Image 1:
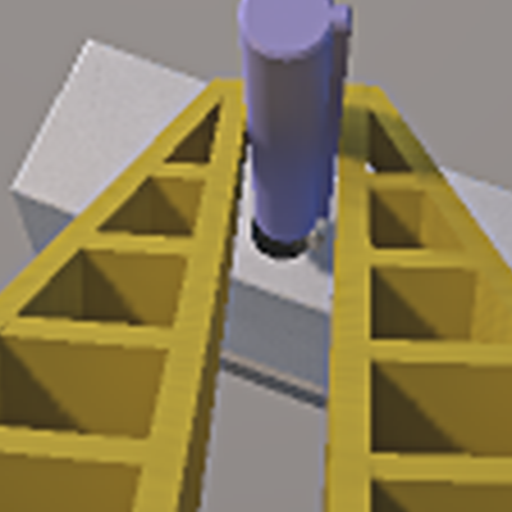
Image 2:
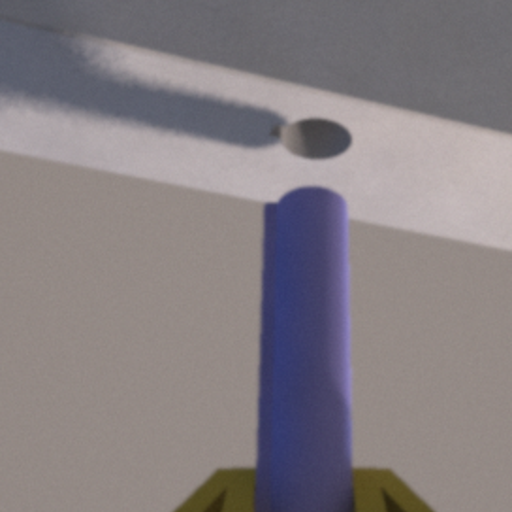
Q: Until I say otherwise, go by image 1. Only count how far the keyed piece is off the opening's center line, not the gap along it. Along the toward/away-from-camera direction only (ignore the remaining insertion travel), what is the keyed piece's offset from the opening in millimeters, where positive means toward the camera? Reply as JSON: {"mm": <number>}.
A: {"mm": 0.7}
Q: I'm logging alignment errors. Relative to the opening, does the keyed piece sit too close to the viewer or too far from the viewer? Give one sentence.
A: It sits too close to the viewer.
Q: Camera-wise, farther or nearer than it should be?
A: Nearer
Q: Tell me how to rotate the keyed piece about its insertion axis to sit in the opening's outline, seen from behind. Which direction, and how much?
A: Clockwise, 18 degrees
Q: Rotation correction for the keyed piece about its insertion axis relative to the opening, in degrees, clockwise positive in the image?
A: +18
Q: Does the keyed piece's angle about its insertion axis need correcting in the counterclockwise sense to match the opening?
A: No.
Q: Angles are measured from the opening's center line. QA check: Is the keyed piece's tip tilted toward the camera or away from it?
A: The tip is tilted 6° away from the camera.
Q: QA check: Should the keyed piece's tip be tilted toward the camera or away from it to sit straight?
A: The tip should be tilted 6° toward the camera.
